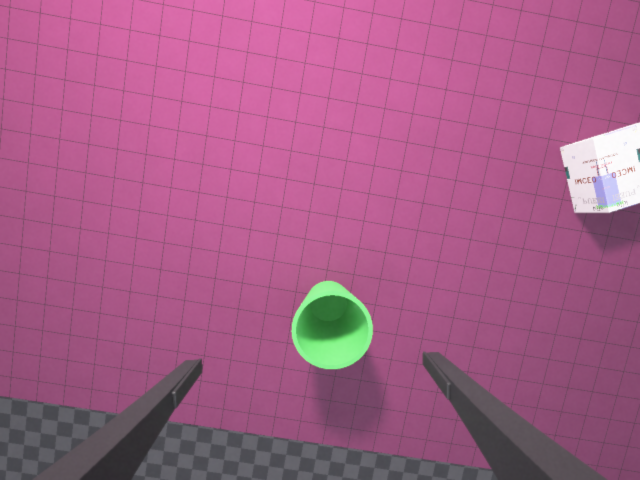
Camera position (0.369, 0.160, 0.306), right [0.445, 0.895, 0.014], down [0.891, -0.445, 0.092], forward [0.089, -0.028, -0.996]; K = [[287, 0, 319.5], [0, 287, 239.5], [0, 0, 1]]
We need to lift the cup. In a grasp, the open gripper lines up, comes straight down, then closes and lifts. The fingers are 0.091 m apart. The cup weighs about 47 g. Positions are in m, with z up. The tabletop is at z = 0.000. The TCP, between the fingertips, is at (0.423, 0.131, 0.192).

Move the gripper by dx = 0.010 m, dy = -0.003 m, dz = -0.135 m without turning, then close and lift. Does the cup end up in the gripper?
No.

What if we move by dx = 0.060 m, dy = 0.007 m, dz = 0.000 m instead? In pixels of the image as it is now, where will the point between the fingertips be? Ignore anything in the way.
(389, 472)

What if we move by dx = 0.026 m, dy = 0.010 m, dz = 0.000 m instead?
(361, 403)

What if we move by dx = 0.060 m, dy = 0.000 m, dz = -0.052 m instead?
(357, 400)

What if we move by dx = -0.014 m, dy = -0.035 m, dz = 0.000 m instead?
(222, 368)

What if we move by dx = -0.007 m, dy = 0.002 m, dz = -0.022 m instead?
(311, 324)

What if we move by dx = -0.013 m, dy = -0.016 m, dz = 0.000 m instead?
(262, 351)

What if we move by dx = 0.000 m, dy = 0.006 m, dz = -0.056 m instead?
(322, 309)

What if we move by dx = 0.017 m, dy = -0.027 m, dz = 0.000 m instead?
(273, 422)
